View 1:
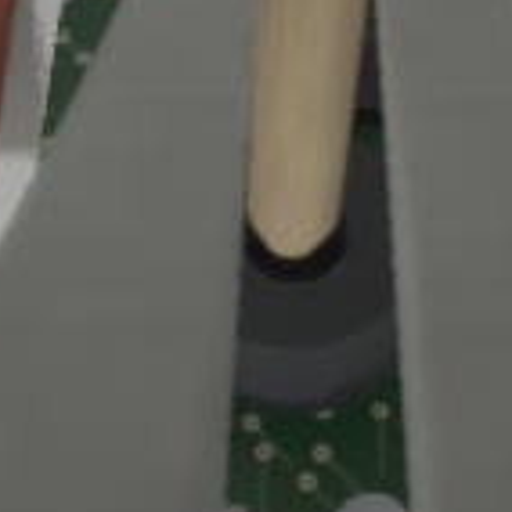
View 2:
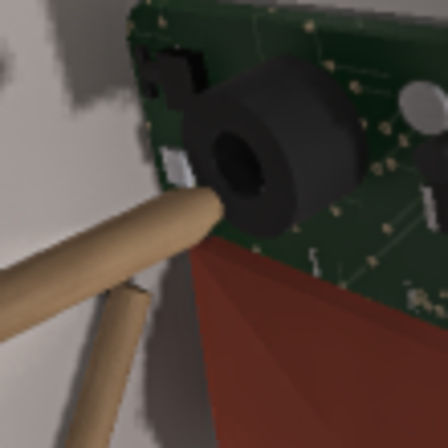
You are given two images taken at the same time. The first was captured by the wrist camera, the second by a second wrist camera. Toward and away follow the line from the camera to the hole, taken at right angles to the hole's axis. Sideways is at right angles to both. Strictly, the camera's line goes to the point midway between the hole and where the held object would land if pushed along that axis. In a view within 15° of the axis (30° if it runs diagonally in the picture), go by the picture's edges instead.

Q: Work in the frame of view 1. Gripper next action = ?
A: Swing the held cylinder's back end 3° left, pivoting on its tip. Move the held cylinder 5 mm to the far side. Then guide it straight in.
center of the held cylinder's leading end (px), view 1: (291, 231)
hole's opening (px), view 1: (295, 231)
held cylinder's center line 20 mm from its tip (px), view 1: (301, 111)
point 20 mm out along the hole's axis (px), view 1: (293, 118)
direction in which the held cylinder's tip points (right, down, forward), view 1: [-0.05, 0.65, 0.76]
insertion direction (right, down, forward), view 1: [0.00, 0.65, 0.76]
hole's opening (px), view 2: (235, 164)
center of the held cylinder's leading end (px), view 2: (209, 203)
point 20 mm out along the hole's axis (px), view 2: (130, 222)
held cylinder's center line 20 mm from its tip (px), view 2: (94, 260)
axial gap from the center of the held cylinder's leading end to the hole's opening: 10 mm
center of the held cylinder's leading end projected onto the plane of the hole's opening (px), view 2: (262, 173)
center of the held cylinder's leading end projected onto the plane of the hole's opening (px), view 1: (292, 284)
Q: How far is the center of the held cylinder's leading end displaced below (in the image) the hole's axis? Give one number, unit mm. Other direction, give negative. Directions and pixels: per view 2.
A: 3
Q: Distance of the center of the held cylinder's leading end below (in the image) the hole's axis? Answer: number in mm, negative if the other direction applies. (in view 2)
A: 3
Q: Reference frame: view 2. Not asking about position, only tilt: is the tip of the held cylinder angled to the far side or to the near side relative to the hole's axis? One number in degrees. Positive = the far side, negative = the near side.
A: 2
